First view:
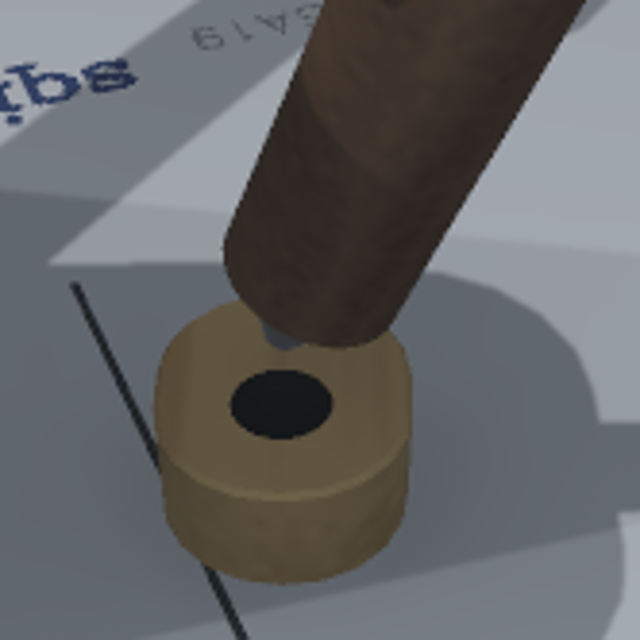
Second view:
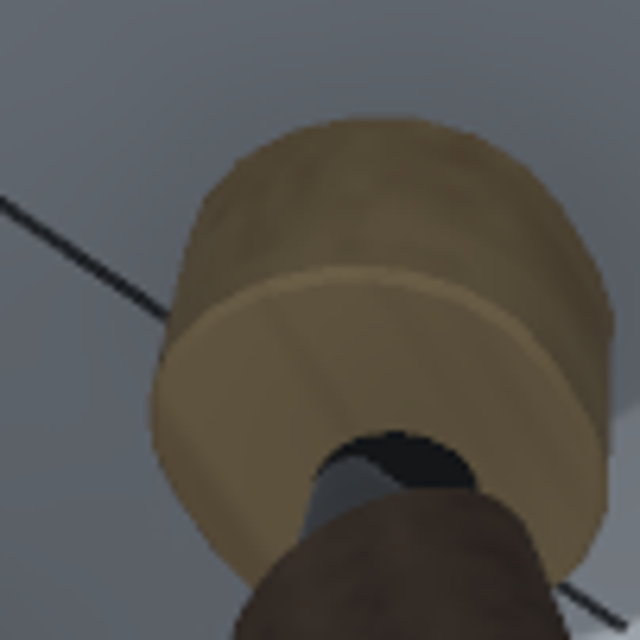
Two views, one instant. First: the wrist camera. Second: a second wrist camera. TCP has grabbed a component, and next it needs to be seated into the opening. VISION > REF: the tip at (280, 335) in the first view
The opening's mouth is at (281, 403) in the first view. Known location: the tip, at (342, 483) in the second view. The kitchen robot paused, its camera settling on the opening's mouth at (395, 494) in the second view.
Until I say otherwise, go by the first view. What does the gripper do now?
Tilt the component's tail end 20° to the left and 9° away from the viewer, pivoting on its tip. Move the component 4.4 mm toward the viewer. Then push it straight in.
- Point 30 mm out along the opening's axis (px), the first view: (271, 16)
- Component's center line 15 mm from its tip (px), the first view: (354, 191)
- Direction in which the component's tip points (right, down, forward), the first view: [-0.34, 0.47, 0.81]
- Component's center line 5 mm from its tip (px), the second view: (372, 578)
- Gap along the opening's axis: 2.8 mm
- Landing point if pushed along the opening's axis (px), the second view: (350, 429)
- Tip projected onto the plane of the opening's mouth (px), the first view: (281, 364)
